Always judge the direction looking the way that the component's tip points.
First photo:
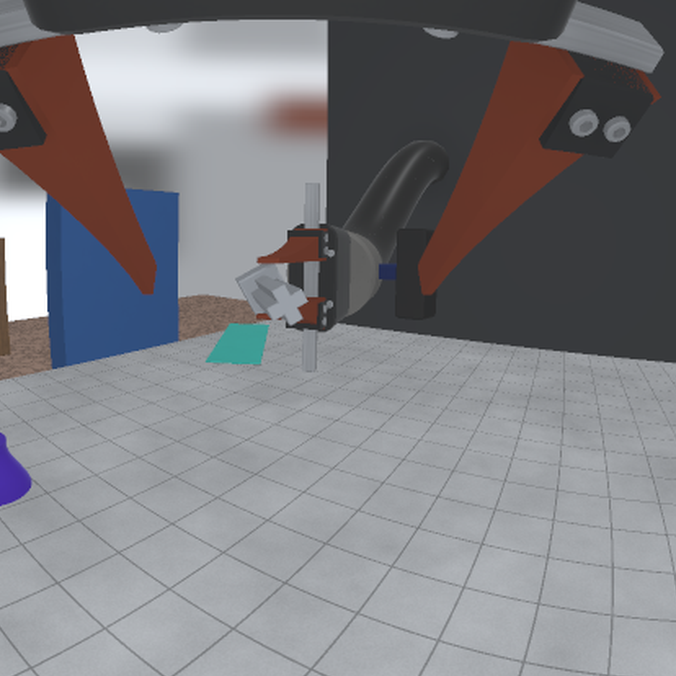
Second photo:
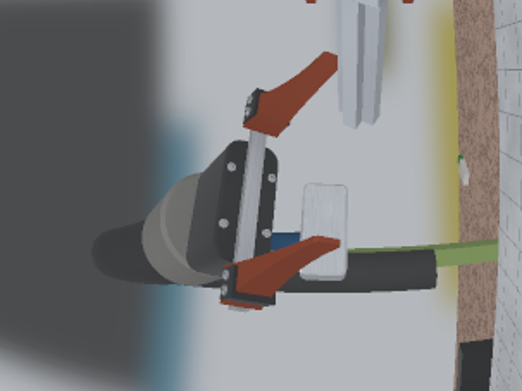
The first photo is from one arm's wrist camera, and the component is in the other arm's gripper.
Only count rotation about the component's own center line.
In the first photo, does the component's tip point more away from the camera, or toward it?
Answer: toward
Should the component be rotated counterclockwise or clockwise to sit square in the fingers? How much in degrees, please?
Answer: counterclockwise, 29.3°
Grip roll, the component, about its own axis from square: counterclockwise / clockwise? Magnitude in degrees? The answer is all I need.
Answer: clockwise, 29.3°
